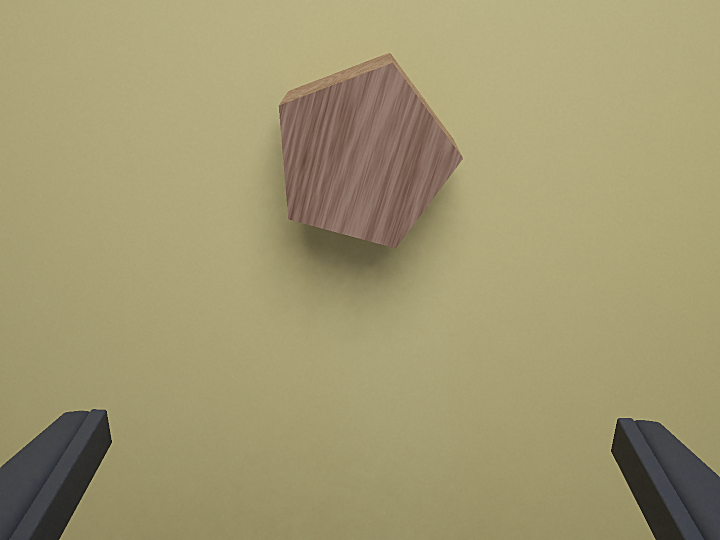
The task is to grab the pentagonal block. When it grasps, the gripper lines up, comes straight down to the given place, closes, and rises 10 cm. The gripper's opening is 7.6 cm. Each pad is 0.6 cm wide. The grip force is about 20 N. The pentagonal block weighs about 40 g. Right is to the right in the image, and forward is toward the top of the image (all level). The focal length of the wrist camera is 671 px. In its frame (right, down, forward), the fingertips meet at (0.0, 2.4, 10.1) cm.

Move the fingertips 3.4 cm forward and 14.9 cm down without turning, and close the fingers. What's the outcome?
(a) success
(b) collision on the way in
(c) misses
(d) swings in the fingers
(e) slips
e

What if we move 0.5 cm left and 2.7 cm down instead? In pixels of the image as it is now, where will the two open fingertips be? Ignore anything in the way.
(133, 335) and (536, 342)

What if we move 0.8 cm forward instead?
(102, 382) and (620, 391)

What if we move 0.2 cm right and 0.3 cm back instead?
(127, 438) and (624, 447)

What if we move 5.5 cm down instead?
(196, 274) and (531, 279)
